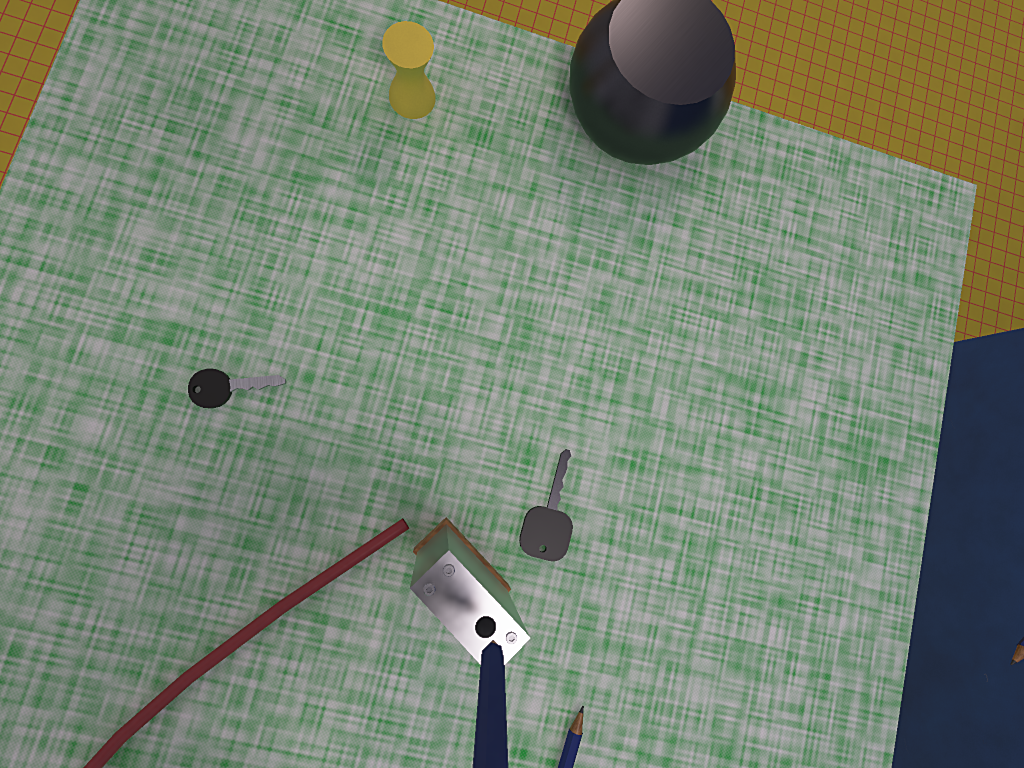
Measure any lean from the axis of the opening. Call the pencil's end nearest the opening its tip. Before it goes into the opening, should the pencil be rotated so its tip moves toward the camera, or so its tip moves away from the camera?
It should be rotated so its tip moves toward the camera.
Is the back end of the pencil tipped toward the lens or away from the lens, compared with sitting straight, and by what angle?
Toward the lens, 2°
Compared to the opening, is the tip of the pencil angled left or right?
Right.
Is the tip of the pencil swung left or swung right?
It's swung right.
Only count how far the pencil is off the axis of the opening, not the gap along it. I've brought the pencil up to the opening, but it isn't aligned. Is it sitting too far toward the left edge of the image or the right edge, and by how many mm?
The right edge, 1.3 mm
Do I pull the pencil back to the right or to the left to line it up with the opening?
left
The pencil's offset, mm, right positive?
1.3 mm
